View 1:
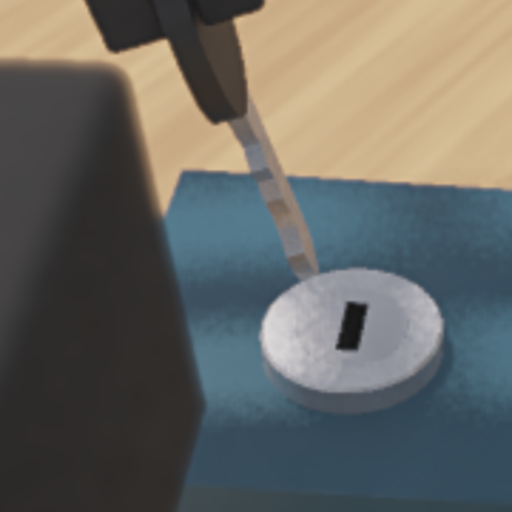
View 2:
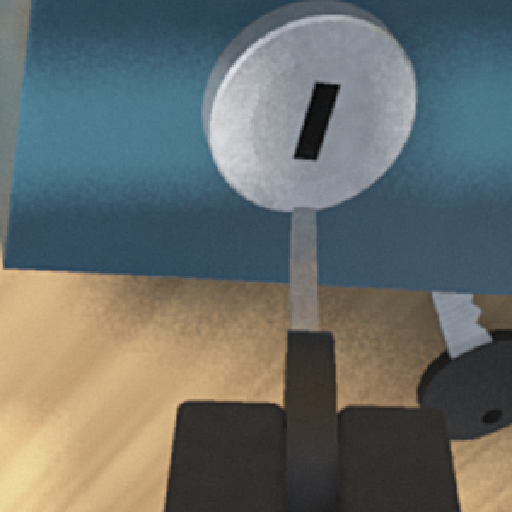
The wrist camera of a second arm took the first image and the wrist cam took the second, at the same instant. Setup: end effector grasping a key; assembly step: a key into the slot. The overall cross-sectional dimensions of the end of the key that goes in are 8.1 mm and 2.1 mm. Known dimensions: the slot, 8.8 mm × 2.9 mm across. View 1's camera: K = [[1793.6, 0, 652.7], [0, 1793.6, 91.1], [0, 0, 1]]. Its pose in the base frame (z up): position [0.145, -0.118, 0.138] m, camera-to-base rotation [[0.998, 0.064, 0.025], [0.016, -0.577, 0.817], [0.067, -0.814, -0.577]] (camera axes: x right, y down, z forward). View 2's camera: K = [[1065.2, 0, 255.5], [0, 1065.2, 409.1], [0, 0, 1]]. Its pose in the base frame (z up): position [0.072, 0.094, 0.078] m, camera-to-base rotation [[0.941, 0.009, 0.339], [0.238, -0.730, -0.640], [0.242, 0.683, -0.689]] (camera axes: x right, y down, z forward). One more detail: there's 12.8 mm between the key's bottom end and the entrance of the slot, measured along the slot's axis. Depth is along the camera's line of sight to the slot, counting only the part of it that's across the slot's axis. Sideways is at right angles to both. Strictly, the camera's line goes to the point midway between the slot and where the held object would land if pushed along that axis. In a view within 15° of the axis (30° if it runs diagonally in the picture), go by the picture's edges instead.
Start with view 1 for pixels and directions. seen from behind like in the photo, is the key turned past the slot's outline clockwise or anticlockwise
anticlockwise
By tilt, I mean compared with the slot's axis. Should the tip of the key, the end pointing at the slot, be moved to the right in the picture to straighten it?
No
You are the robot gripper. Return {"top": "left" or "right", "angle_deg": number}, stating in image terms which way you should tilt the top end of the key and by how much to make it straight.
{"top": "right", "angle_deg": 15.9}
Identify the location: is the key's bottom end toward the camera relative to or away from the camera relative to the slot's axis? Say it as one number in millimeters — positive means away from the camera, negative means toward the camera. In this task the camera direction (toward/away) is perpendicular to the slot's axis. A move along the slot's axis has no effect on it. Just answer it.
-3.8
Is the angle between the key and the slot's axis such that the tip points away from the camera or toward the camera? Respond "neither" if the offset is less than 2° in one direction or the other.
toward
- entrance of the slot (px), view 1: (352, 326)
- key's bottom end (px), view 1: (309, 271)
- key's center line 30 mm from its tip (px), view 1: (220, 66)
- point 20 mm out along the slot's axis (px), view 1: (347, 201)
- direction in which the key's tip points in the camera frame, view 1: [0.21, 0.80, 0.56]
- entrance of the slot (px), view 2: (316, 122)
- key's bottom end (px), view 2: (302, 227)
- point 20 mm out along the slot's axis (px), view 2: (378, 232)
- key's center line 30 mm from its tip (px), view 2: (303, 436)
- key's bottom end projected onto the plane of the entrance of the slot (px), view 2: (269, 158)
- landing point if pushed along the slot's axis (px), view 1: (314, 350)
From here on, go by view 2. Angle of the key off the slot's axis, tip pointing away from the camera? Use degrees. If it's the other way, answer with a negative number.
10.4
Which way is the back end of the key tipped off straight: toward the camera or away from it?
The back end is tipped toward the camera.
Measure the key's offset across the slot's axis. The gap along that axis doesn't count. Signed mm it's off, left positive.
6.0 mm
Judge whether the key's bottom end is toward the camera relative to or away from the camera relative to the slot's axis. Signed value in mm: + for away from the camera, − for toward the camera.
1.1
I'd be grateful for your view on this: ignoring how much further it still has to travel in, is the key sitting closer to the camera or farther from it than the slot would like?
farther
